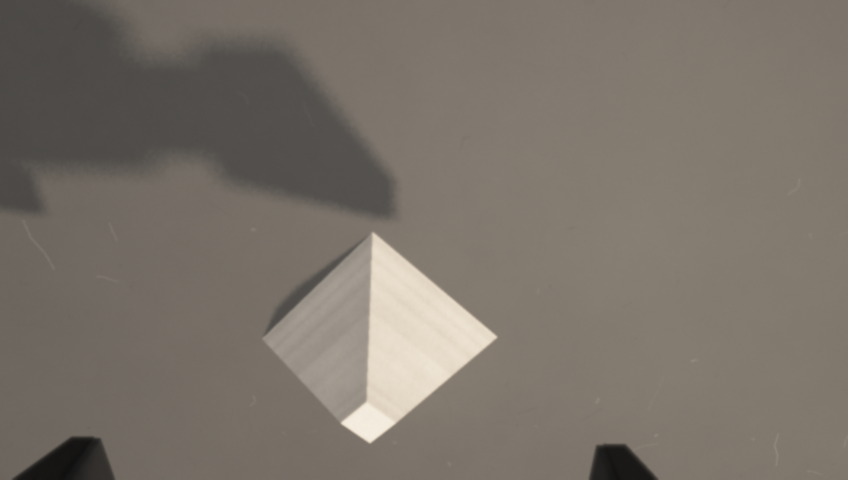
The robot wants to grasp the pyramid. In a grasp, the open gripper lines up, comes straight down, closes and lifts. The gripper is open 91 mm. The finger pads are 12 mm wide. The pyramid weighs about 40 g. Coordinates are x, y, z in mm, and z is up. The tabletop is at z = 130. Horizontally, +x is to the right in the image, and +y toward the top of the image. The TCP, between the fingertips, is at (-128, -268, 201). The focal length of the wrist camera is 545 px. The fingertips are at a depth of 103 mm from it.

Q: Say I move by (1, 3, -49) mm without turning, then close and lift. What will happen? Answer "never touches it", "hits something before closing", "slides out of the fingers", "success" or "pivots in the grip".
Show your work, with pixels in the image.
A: Open fingertips: (208, 300) and (548, 305)
Their height above the table: 21 mm
Way in: clear.
Between the pads: nothing. They close 2 mm to the side of it.
Answer: never touches it
